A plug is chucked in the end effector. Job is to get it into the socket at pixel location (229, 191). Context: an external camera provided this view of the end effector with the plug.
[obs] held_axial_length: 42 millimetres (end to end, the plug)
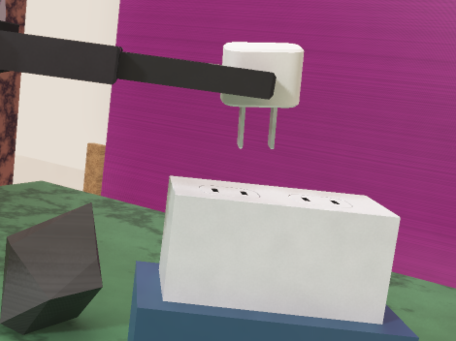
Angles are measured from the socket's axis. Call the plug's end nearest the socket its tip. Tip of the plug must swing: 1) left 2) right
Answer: 1
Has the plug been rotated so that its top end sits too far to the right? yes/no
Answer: no
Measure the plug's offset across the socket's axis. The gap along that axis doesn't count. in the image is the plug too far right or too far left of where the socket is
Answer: too far right
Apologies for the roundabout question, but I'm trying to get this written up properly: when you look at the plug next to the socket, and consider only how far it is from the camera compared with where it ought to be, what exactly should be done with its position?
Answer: Move it farther from the camera
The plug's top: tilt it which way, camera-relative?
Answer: Away from the camera.
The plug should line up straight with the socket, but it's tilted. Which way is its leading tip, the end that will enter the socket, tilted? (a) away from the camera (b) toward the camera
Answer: a
